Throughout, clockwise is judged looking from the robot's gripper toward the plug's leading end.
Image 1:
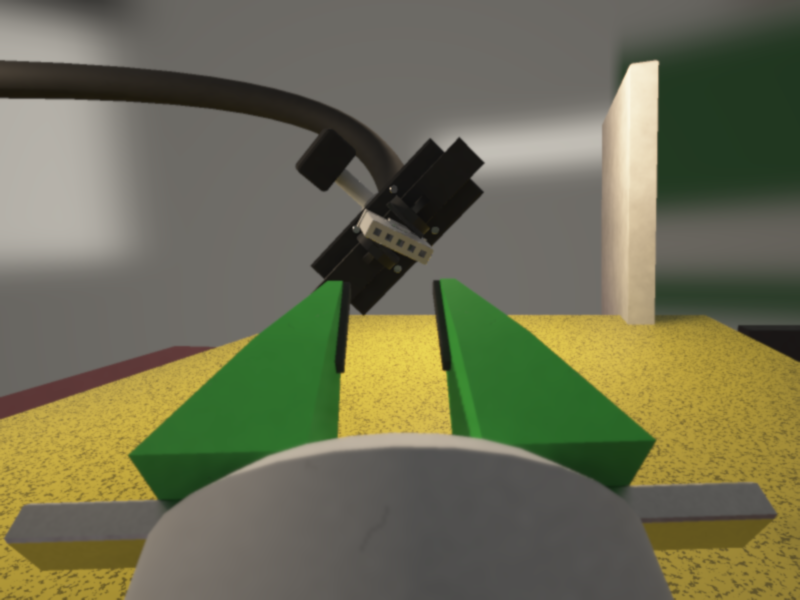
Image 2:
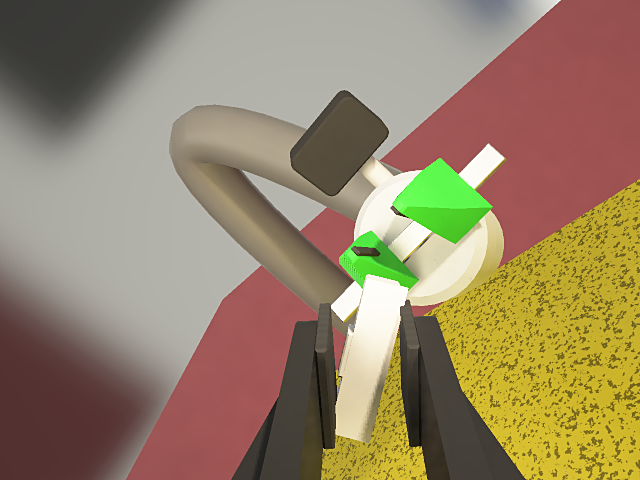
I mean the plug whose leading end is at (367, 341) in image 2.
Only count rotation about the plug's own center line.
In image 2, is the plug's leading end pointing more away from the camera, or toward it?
away
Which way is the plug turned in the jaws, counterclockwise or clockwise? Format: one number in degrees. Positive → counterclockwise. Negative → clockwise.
-17
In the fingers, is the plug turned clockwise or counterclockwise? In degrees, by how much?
clockwise, 17 deg
